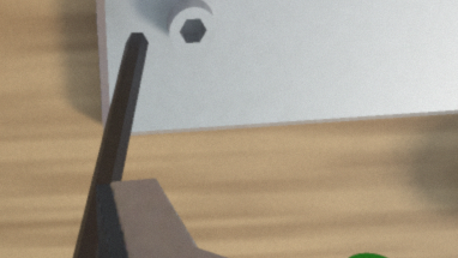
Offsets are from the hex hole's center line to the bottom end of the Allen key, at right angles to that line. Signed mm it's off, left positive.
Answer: 9.9 mm
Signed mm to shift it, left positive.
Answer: -9.9 mm
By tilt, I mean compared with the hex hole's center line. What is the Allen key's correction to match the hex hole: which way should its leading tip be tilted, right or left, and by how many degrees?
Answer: Left, 9 degrees
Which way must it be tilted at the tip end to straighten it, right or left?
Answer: left
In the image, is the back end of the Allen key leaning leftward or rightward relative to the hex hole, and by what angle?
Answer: Leftward, 9°
